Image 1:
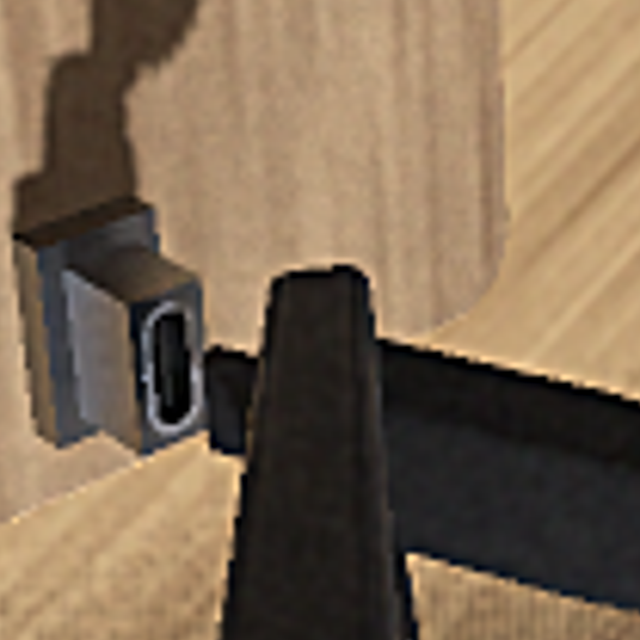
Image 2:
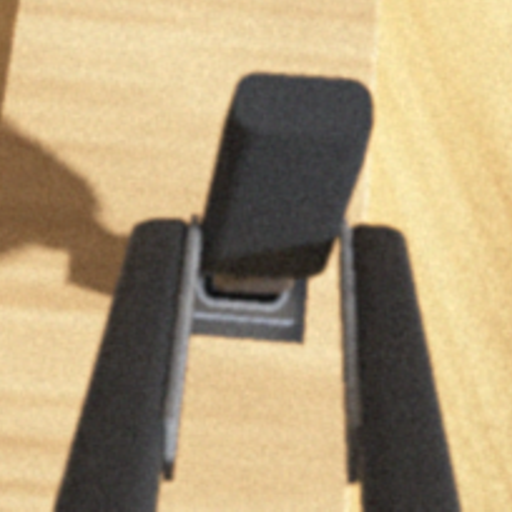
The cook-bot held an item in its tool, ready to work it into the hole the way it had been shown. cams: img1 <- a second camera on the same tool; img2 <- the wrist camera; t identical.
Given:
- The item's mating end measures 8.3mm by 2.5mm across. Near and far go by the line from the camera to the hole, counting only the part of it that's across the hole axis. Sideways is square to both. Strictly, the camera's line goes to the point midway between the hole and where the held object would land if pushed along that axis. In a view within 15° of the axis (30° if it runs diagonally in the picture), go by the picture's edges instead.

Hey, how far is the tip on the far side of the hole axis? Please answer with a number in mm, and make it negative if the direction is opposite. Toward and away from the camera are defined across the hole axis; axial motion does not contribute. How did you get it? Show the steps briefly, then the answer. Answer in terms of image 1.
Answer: Tip at (211, 398), hole at (171, 367)
Gap along the axis ≈ 4.0 mm
Pushed straight in, it lands at (177, 377)
Its miss has a component of 9.8 px farther from the camera
Scale that way ≈ 10.71 px/mm
Offset = 9.8 / 10.71 = 0.9 mm
Final answer: 0.9
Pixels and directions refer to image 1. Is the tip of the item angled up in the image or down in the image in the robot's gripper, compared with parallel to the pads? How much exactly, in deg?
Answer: 8° up
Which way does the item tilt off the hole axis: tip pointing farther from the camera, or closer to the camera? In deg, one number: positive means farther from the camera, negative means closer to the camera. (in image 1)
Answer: -20
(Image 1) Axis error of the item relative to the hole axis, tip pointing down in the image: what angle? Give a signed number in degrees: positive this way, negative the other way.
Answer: 15
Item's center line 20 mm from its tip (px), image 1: (485, 468)
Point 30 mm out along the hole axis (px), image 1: (466, 548)
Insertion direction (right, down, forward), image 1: [-0.63, -0.25, 0.73]
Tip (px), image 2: (253, 282)
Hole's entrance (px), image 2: (242, 287)
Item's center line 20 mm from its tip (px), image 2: (282, 181)
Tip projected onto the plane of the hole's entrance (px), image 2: (250, 284)
